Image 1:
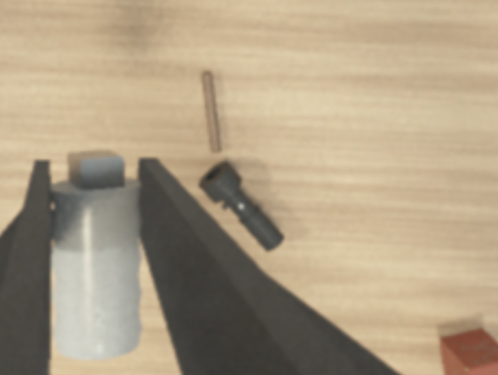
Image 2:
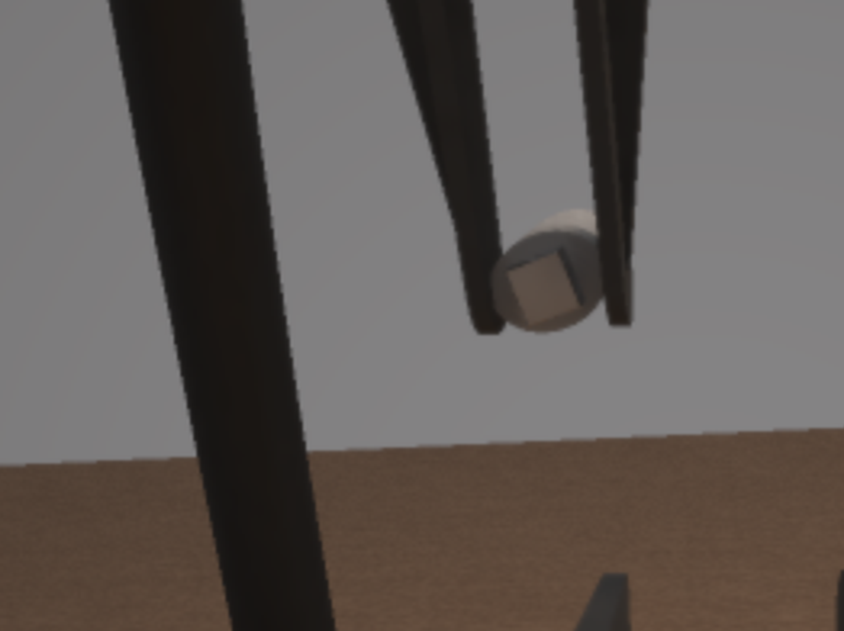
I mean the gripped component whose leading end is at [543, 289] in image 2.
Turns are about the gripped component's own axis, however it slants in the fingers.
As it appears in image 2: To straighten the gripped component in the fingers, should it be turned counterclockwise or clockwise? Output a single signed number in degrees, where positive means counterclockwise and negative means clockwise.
-16.8
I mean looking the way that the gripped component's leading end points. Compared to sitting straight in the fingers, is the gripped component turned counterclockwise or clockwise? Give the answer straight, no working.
clockwise
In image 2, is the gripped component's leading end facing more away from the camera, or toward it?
toward
